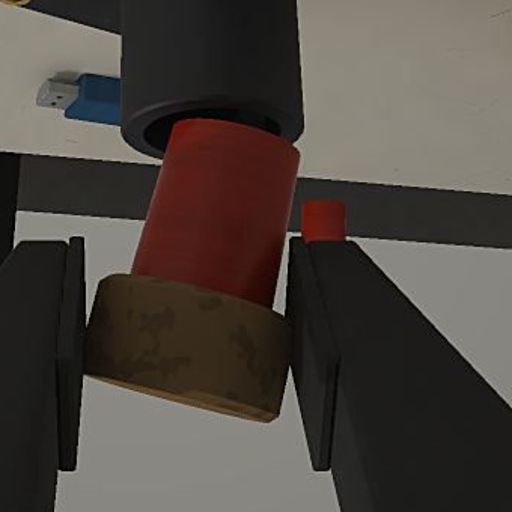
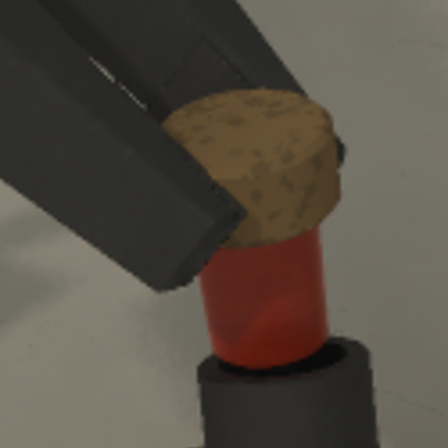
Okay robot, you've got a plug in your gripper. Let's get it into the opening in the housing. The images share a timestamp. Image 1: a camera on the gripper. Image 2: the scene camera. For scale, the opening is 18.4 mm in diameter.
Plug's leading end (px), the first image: (236, 142)
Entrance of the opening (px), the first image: (212, 134)
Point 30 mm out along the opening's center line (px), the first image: (218, 362)
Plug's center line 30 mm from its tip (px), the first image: (181, 372)
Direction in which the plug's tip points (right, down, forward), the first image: [0.25, -0.93, 0.26]
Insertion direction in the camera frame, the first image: [0.00, -0.93, 0.37]
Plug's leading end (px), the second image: (269, 335)
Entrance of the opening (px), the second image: (283, 358)
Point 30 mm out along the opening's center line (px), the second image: (261, 150)
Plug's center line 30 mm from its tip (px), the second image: (243, 148)
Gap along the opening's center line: 2.4 mm
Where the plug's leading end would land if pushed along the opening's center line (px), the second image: (271, 351)
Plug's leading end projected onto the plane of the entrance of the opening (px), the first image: (235, 125)
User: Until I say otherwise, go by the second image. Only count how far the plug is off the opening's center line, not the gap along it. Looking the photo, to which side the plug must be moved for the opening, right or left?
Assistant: Right
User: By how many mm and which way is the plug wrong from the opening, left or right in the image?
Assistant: 1.5 mm left
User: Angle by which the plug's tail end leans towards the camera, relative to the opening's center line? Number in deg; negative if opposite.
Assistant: 15
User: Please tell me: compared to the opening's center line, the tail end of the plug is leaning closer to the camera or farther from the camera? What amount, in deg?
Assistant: Closer, 15°
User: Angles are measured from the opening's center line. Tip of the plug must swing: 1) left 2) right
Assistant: 1
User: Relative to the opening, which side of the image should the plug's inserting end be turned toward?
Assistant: Left
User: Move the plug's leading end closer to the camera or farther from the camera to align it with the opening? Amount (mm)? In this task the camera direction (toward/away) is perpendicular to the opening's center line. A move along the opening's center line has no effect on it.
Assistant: Closer, 4.0 mm
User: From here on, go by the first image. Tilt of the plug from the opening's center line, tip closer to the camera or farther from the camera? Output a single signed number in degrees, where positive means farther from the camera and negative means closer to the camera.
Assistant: -5
